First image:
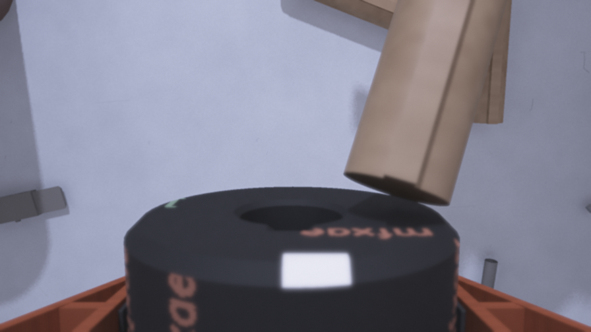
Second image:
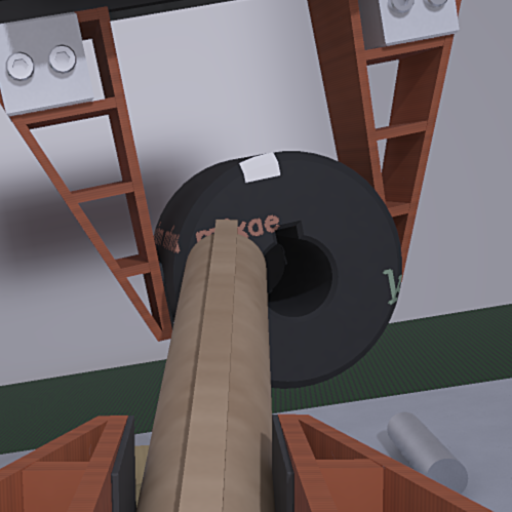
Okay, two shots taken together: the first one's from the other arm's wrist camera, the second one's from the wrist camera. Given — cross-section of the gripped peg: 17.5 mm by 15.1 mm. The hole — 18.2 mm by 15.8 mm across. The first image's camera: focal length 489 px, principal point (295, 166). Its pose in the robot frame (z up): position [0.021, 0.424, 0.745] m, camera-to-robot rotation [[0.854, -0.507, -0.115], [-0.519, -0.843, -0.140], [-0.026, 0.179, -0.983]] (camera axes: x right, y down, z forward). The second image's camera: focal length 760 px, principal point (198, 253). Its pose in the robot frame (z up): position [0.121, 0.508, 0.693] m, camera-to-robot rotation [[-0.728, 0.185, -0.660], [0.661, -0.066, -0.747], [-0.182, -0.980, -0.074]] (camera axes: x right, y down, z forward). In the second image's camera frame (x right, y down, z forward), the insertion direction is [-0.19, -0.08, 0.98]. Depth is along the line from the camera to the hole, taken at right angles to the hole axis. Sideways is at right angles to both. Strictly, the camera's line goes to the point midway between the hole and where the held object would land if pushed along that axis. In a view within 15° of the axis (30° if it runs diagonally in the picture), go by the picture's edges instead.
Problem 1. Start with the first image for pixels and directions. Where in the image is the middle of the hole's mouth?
(291, 210)
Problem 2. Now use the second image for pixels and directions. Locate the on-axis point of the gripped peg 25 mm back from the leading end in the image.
(220, 333)
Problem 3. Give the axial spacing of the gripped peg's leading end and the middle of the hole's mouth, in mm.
4.4
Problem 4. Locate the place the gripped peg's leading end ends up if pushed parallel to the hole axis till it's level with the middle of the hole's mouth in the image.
(220, 267)
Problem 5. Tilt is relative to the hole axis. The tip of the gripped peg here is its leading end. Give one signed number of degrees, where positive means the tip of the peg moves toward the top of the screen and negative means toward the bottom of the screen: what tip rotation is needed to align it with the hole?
-22
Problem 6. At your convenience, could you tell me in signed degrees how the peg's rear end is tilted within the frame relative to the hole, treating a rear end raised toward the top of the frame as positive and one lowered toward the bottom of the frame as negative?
-22°
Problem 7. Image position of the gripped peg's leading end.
(225, 269)
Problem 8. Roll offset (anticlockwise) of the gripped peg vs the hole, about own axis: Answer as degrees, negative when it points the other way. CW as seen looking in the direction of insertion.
-11
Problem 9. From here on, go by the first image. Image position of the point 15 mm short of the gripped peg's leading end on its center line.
(424, 90)
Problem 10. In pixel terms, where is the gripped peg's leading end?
(395, 189)
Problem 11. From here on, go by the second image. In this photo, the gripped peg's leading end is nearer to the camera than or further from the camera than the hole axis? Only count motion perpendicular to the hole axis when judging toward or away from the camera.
Nearer
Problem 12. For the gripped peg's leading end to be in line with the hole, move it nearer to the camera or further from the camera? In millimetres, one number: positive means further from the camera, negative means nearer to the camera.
15.3
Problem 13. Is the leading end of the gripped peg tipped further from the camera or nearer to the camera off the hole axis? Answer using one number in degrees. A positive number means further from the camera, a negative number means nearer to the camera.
7
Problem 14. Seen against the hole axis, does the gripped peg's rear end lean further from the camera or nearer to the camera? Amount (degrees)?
7 degrees nearer
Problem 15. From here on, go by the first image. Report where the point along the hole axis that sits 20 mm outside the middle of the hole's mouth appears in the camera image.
(291, 78)
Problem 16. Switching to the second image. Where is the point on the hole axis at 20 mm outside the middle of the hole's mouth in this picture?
(333, 291)
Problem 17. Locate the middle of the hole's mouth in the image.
(296, 278)
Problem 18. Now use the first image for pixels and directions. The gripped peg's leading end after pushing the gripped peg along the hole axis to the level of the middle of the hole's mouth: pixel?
(394, 220)
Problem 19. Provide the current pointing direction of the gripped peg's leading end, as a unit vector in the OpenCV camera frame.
[-0.31, 0.94, -0.12]
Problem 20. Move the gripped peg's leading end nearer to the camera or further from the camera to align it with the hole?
Further
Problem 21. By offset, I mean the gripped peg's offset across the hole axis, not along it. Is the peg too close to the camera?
Yes.
